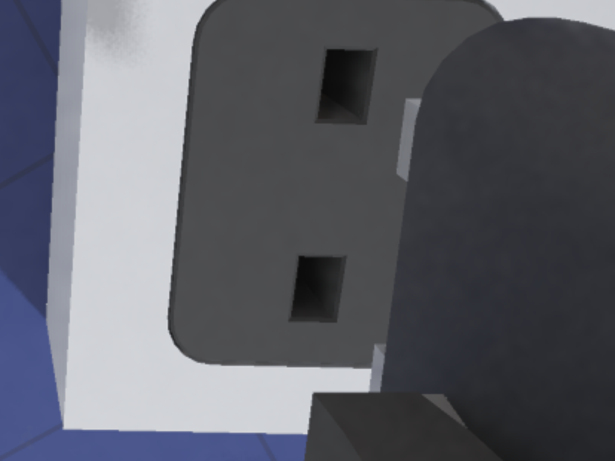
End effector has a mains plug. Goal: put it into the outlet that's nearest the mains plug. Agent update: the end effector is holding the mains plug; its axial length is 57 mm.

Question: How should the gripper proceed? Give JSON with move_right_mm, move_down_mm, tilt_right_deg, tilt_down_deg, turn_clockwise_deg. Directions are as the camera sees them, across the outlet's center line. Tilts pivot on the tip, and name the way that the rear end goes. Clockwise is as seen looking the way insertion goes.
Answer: {"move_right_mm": -0.2, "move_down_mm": -0.2, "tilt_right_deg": 0, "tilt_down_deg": 0, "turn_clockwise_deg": 2}
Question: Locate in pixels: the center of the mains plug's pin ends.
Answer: [405, 259]
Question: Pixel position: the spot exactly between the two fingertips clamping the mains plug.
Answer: [552, 433]
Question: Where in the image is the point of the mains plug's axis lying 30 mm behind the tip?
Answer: [546, 390]
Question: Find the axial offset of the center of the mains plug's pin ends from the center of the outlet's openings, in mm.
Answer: 25 mm
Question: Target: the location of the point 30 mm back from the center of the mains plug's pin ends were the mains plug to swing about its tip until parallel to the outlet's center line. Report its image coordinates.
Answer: [546, 390]
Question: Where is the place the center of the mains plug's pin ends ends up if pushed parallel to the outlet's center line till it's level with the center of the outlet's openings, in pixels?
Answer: [333, 192]
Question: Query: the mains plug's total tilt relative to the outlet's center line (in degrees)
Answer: 0 degrees
